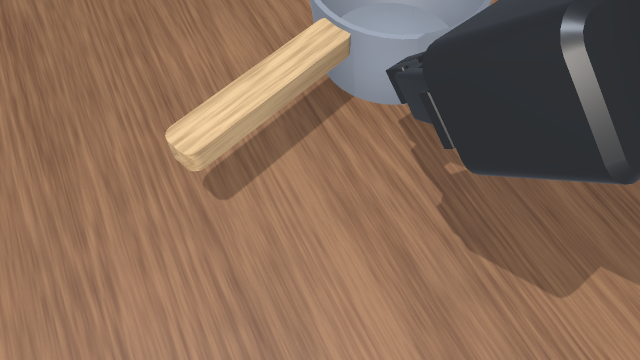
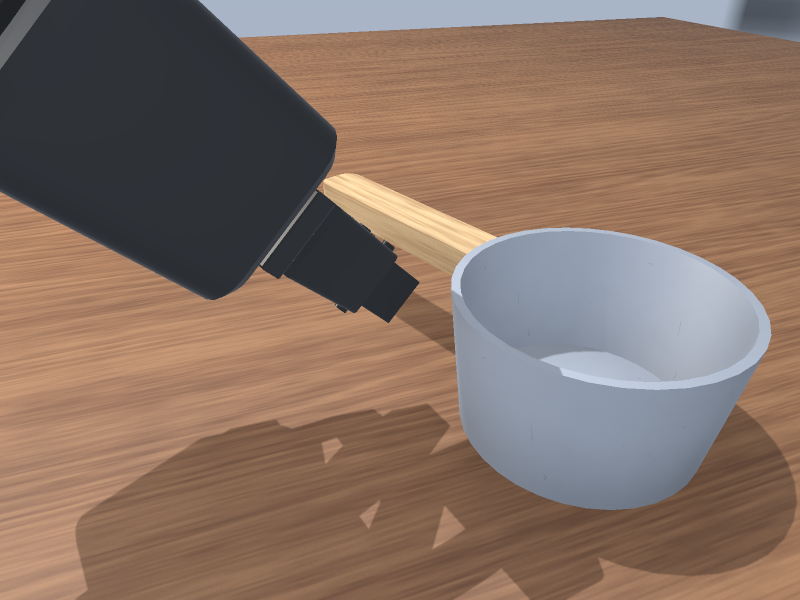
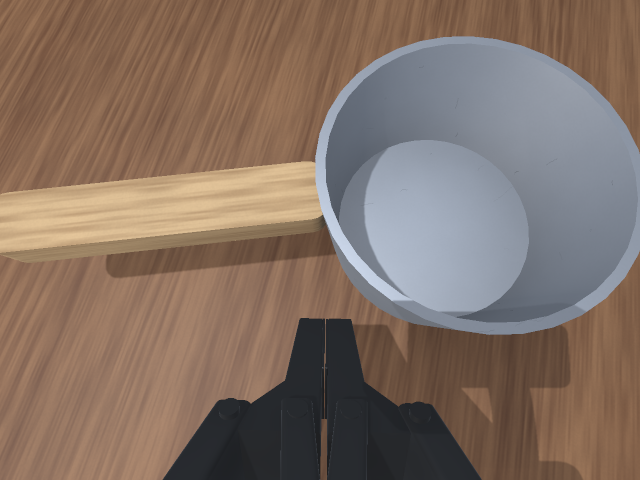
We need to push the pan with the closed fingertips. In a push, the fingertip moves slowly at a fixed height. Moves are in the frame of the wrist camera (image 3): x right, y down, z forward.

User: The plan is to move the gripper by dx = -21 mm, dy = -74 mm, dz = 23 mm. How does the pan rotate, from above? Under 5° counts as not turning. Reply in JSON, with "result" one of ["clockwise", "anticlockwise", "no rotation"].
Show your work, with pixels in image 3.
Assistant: The push goes from (325, 343) to (269, 129).
In image 3, it goes mostly up.
The center of mass is at (426, 208). Projected to the push's height, it's at (446, 179).
The push's line passes left of the center of mass.
Pushing up, left of the center of mass, turns it clockwise.
Answer: {"result": "clockwise"}

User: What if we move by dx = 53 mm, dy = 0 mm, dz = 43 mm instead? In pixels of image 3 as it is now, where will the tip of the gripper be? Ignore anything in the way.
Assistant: (447, 315)

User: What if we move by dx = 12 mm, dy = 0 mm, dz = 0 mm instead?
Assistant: (362, 343)

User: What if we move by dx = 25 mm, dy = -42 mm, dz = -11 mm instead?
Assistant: (413, 207)

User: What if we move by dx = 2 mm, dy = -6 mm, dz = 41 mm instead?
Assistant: (327, 302)
